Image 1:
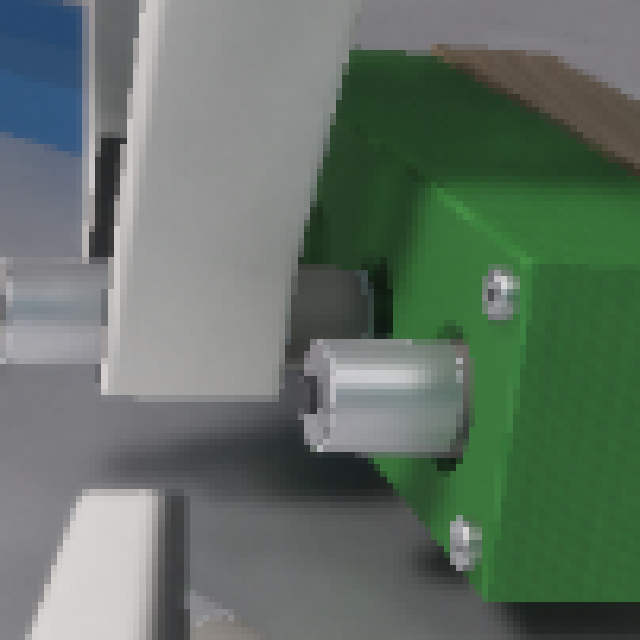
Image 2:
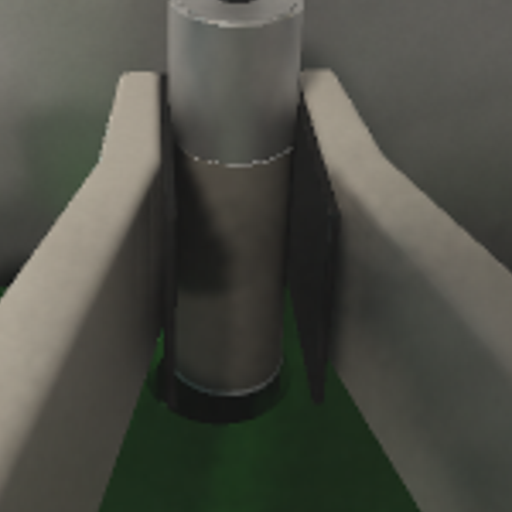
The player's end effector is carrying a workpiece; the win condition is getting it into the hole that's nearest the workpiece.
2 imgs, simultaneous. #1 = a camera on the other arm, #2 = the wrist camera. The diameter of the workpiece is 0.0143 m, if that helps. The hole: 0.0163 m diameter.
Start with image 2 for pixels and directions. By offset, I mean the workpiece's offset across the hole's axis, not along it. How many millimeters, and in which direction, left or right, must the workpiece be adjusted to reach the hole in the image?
0.9 mm, left
